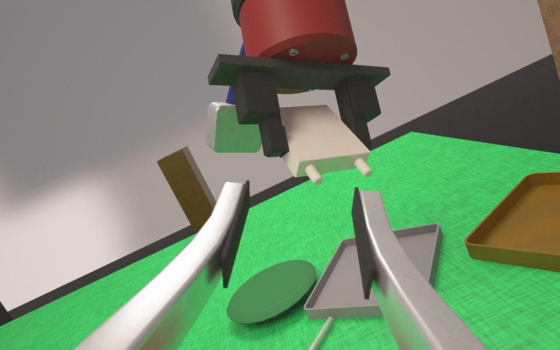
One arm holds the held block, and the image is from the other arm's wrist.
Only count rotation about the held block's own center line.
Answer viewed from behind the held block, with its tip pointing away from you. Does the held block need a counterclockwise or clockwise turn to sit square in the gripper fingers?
counterclockwise
